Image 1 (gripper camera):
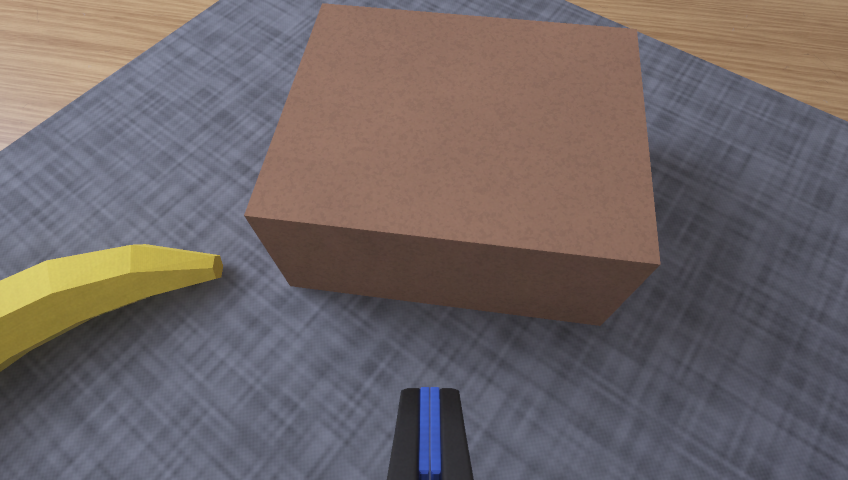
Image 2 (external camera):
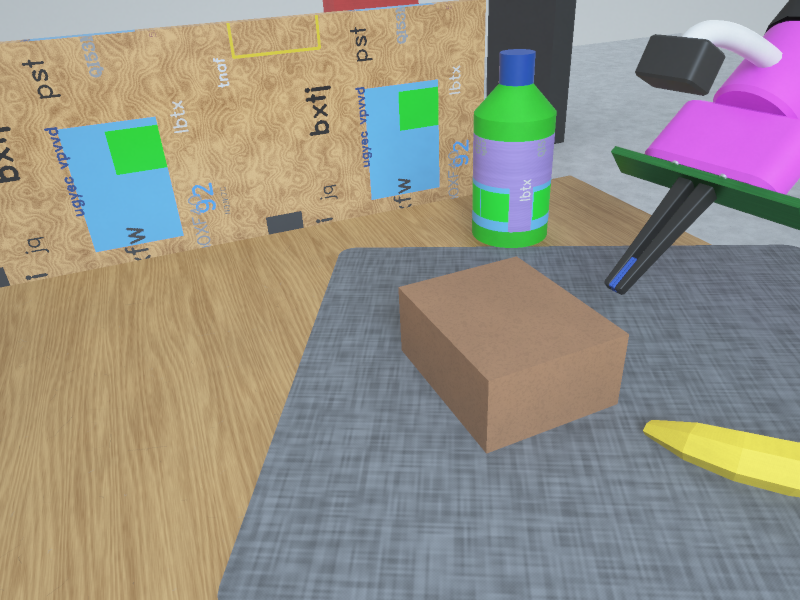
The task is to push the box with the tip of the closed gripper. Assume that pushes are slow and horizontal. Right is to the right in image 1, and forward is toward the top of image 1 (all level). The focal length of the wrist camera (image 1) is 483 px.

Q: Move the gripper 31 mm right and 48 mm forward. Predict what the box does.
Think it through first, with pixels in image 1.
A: The push goes from (430, 397) to (539, 223).
In image 1, it goes mostly up.
The center of mass is at (458, 161). Projected to the push's height, it's at (460, 133).
The push's line passes right of the center of mass.
Pushing up, right of the center of mass, turns it counterclockwise.
Answer: It slides, and turns counterclockwise by about 10° (seen from above).

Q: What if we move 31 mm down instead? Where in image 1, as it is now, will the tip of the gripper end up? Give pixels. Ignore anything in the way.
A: (430, 417)

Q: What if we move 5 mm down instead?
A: (430, 401)
